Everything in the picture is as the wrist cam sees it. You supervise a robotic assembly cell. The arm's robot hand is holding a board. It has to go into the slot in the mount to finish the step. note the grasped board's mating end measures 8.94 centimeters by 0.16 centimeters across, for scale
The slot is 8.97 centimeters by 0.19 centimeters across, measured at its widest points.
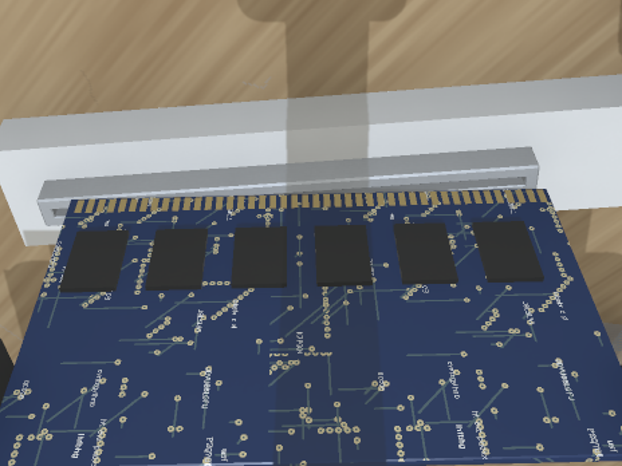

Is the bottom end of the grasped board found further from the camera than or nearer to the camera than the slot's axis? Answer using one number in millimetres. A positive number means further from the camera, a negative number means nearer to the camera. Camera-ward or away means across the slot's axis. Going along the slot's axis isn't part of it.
-0.3
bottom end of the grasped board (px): (308,196)
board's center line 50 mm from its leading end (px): (317,436)
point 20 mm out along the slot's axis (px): (286,275)
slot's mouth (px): (286,197)
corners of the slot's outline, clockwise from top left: (61,209), (515,178), (514,186), (64,216)
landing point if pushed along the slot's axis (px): (308,196)
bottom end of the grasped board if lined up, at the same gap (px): (286,198)
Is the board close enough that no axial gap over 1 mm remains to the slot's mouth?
yes
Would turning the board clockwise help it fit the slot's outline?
No.
